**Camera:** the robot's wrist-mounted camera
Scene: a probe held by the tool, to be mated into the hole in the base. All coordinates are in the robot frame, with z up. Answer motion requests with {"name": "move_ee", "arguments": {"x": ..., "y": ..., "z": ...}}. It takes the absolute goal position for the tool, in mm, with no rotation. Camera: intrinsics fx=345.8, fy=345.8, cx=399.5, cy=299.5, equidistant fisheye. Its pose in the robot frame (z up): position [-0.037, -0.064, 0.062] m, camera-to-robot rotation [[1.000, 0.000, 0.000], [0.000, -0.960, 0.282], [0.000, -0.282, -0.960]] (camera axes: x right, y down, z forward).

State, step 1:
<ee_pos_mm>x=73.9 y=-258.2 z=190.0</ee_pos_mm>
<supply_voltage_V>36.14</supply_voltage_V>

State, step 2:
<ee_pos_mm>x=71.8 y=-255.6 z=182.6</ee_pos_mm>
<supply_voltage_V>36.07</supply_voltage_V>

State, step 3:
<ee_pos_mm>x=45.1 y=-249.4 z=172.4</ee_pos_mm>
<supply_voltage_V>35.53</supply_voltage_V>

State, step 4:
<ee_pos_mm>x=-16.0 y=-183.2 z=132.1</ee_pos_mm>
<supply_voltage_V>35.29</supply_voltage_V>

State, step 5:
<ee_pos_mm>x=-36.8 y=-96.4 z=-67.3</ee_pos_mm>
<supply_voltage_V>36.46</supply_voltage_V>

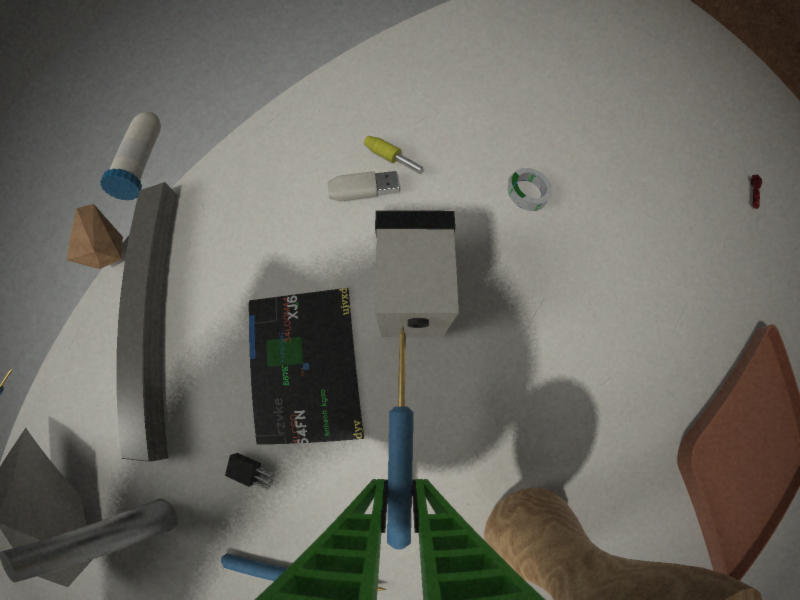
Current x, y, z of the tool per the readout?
x=-36.8 y=-96.4 z=-67.3
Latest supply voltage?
36.46 V
